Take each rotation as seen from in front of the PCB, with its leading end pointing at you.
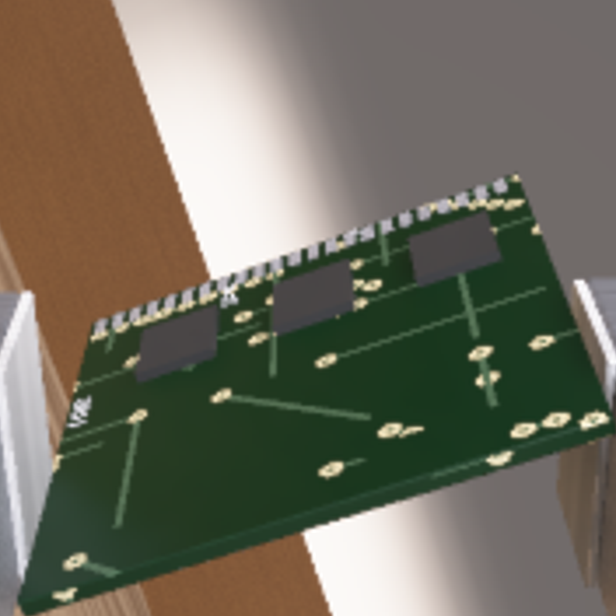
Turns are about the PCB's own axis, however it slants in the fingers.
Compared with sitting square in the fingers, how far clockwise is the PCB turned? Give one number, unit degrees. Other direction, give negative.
19
